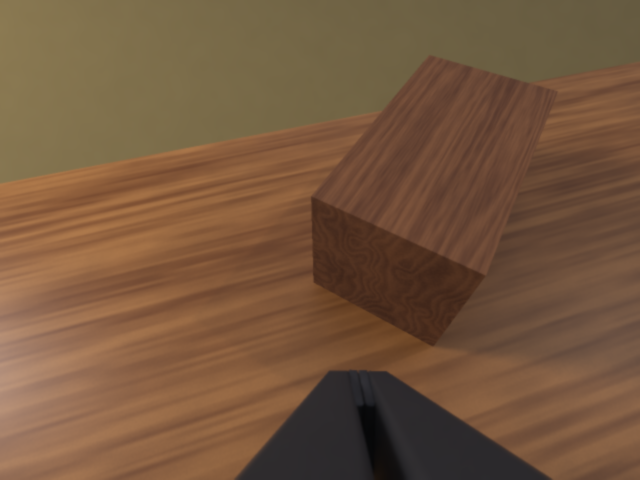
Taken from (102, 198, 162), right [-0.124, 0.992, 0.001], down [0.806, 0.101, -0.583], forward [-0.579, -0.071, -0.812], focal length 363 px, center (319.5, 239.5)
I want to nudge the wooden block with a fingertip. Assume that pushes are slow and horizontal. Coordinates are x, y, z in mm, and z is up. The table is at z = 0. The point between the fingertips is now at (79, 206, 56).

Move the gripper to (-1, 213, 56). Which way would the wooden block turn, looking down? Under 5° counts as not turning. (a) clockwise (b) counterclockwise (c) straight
a

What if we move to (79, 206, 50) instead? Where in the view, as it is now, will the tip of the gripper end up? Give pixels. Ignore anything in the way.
(355, 405)

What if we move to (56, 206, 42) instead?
(357, 338)

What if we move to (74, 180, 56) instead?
(268, 369)

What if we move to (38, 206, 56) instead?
(364, 272)

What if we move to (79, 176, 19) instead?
(267, 412)

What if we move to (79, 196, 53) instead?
(323, 398)
